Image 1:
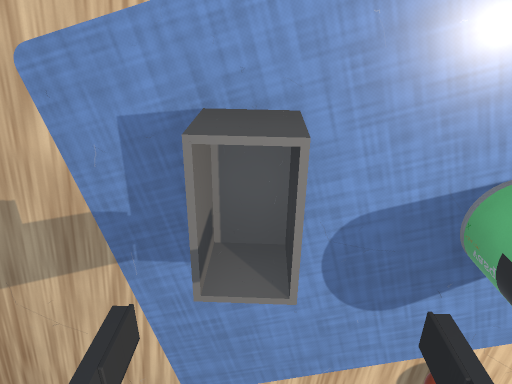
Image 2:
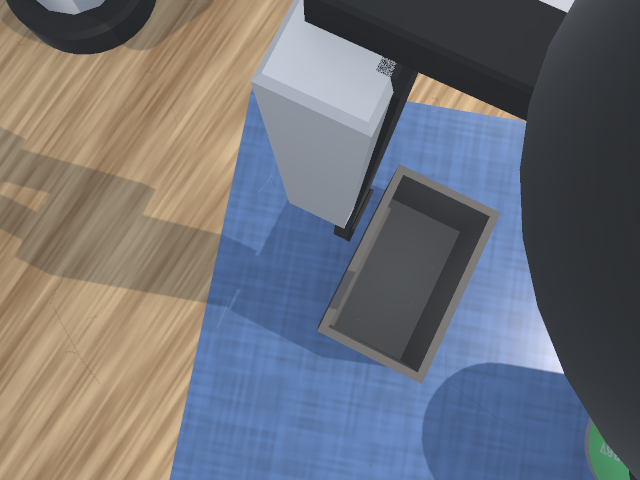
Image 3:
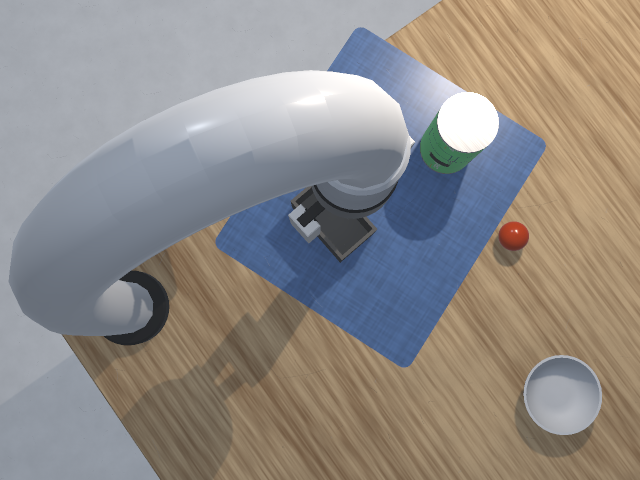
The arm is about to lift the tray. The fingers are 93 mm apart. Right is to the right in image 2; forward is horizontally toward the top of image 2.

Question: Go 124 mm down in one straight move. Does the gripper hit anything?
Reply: Yes.
